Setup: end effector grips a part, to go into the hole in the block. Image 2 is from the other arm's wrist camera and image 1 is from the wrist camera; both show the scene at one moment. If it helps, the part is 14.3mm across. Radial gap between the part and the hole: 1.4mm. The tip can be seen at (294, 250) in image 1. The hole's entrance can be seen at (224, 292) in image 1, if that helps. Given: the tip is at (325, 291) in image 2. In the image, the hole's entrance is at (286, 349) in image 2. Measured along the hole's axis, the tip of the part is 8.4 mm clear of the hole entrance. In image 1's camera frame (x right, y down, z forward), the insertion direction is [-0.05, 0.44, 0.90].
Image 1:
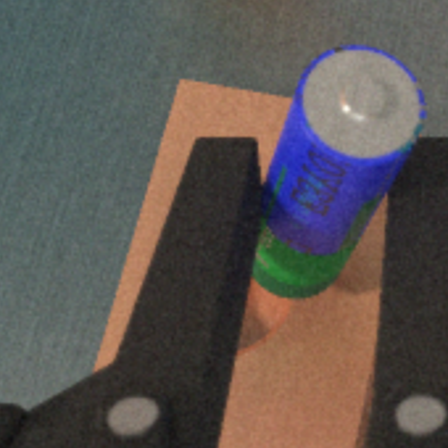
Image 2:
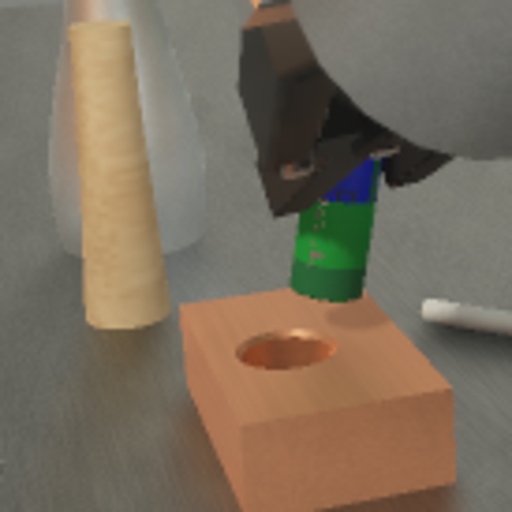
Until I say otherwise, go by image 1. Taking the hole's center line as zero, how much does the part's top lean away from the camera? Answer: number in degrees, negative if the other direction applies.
-5
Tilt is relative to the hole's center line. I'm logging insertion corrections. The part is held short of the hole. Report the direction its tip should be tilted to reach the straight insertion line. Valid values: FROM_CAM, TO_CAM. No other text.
TO_CAM
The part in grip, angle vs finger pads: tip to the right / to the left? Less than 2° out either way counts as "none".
Left
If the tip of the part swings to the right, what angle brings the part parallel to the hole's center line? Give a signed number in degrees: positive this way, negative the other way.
11
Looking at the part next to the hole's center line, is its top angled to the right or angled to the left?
Right
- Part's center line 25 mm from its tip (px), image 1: (323, 186)
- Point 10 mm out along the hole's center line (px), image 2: (283, 299)
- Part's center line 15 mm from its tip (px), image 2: (336, 216)
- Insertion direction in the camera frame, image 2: [0.05, 0.97, 0.24]
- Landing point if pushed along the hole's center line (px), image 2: (328, 331)
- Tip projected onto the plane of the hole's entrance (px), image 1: (297, 271)
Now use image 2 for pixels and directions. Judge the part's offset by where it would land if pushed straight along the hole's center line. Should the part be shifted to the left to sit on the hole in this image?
Yes
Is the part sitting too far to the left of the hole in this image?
No
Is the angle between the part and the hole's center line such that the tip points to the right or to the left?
Left
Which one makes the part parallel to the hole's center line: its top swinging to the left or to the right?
Left
